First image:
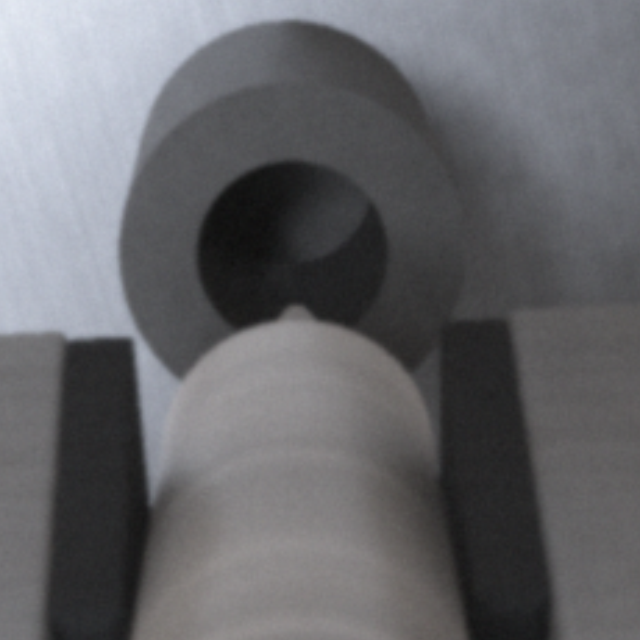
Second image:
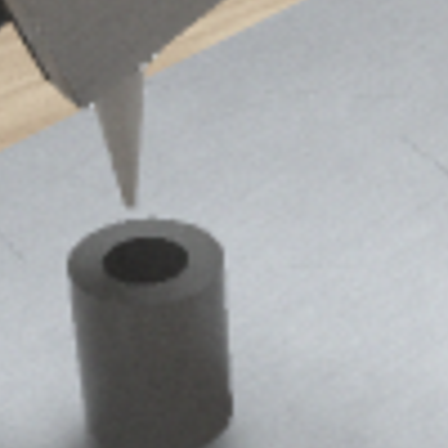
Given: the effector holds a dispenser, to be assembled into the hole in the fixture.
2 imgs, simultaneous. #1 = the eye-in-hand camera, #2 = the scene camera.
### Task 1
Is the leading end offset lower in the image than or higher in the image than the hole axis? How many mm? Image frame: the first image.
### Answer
lower, 1 mm
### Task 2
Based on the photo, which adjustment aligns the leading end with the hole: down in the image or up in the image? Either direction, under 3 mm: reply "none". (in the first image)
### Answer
none
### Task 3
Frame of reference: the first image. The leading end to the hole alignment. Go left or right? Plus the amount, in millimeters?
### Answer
0 mm
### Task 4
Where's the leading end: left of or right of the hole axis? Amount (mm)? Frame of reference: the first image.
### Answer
0 mm
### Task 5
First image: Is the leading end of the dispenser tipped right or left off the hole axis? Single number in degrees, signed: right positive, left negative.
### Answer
1
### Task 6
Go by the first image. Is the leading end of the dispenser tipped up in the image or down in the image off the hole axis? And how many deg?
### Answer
up, 1°
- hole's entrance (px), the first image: [292, 255]
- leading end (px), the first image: [296, 319]
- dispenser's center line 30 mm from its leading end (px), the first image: [298, 560]
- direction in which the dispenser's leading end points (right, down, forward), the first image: [0.02, -0.33, 0.94]
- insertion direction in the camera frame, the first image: [0.00, -0.32, 0.95]
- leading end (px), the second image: [130, 205]
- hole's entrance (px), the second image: [145, 260]
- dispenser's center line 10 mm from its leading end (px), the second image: [120, 121]
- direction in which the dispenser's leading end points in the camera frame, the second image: [0.04, 0.74, 0.67]
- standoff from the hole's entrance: 7 mm
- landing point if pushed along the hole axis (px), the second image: [135, 264]
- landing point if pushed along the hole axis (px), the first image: [294, 280]
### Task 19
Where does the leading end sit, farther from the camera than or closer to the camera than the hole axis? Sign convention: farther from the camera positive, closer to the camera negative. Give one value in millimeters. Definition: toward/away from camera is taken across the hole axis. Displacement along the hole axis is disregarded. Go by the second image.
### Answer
-1
